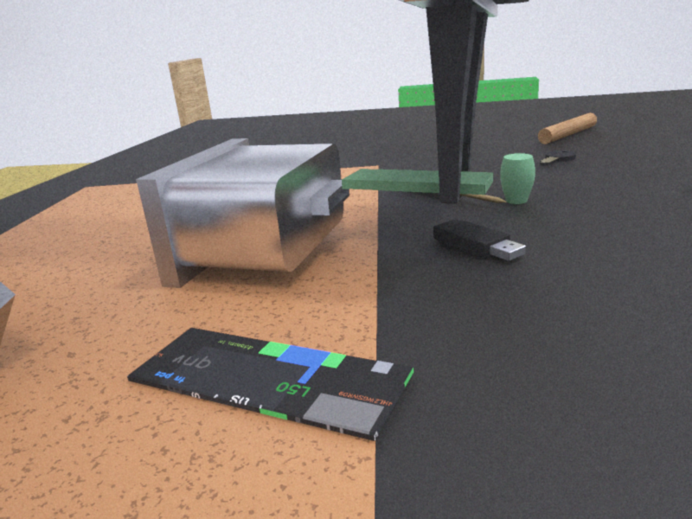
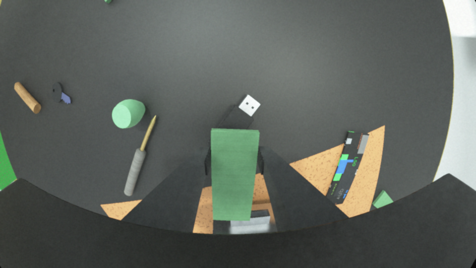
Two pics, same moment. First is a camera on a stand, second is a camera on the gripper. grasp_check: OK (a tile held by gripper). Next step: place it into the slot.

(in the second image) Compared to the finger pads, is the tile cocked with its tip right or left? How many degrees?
left, 3°

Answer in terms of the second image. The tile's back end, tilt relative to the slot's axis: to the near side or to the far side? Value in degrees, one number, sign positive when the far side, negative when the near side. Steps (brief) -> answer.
If it were straight, the tile would be seen about 43° from end-on
It's seen about 44° from end-on
Its back end leans 44 - 43 = 1° to the far side, so its tip points to the near side
So: 1

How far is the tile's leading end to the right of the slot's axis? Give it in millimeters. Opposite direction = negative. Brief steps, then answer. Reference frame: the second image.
Tip at (231, 218), slot at (250, 214)
Gap along the axis ≈ 2.1 mm
Pushed straight in, it lands at (231, 220)
Its miss has a component of 18.3 px left
Scale that way ≈ 1.23 px/mm
Offset = 18.3 / 1.23 = 14.9 mm
So: -14.9

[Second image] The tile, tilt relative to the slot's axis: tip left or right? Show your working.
Tip at (231, 218)
50 mm back along its center line: (233, 164)
If it were straight, that would be at (230, 165)
The difference has a component of 3.6 px right
At about 1.55 px/mm, that's 3.6 / 1.55 = 2.3 mm
Its back end leans asin(2.3 / 50) = 3° that way, so its tip points left
So: left

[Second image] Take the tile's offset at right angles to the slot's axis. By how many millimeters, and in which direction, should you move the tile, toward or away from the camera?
7.3 mm away from the camera

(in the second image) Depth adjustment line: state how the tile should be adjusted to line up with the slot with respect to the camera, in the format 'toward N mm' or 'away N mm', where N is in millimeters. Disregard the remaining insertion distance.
away 7.3 mm

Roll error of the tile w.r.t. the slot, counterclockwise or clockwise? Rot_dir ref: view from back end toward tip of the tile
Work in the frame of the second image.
clockwise

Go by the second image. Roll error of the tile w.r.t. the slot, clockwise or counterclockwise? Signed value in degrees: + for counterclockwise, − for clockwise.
-4
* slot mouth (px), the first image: (339, 196)
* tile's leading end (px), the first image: (351, 178)
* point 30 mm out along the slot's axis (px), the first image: (395, 197)
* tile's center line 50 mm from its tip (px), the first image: (443, 181)
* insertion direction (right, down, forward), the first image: [-0.95, -0.05, 0.32]
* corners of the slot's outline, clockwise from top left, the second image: (232, 213), (266, 210), (267, 214), (232, 217)
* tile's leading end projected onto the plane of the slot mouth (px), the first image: (347, 178)

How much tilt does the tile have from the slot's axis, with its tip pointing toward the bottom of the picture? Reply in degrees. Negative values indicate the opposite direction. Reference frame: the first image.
-2

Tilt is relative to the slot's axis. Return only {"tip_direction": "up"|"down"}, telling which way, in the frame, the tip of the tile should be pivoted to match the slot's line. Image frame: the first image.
{"tip_direction": "down"}

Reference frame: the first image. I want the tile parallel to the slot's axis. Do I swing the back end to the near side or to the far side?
far side
